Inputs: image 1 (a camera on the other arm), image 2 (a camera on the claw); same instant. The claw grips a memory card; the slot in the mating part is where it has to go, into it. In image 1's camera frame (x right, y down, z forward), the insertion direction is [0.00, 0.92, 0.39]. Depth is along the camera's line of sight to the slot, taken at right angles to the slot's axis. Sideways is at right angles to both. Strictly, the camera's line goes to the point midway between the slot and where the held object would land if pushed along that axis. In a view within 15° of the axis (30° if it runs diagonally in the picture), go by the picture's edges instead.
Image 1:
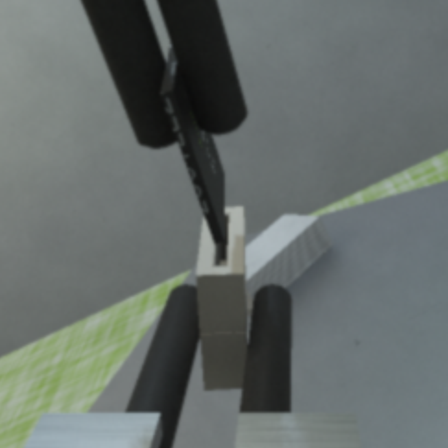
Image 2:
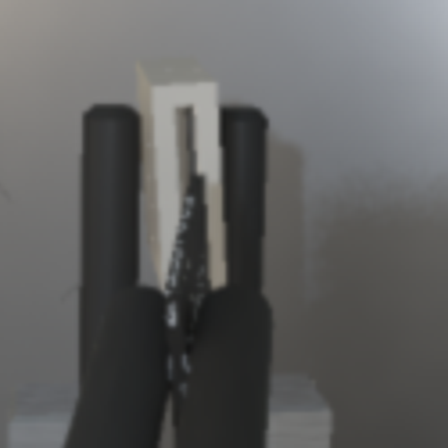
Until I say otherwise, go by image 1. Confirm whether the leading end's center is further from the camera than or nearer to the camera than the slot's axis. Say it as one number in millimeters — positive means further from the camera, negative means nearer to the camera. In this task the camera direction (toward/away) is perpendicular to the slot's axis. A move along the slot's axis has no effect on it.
-6.4
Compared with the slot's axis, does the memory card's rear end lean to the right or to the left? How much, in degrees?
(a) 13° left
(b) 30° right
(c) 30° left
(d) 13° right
a
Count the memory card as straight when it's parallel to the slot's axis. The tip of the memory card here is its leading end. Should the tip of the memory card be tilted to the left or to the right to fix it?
The tip should be tilted to the left.
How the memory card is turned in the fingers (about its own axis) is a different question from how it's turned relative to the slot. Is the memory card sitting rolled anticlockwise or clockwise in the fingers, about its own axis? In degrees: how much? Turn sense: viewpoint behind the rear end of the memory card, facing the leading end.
0°
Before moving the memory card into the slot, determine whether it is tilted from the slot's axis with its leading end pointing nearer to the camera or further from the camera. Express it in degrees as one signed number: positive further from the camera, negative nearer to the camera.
+10
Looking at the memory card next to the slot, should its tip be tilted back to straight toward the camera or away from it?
Its tip should be tilted back toward the camera.
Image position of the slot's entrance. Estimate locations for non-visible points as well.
(222, 237)
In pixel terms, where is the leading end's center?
(220, 206)
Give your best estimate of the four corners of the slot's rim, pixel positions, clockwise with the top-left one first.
(218, 213), (229, 213), (227, 265), (214, 265)
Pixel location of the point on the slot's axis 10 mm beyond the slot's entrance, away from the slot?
(220, 195)
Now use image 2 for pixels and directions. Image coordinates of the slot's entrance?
(189, 189)
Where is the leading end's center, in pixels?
(201, 251)
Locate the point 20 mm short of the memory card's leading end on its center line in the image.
(188, 326)
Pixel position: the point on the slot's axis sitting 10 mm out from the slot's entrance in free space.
(198, 206)
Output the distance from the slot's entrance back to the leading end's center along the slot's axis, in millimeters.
10.3
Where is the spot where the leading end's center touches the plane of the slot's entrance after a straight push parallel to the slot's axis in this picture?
(192, 231)
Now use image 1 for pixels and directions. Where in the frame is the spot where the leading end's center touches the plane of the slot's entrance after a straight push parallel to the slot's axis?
(222, 251)
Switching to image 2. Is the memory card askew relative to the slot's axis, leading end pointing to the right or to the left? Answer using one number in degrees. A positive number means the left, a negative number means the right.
-16
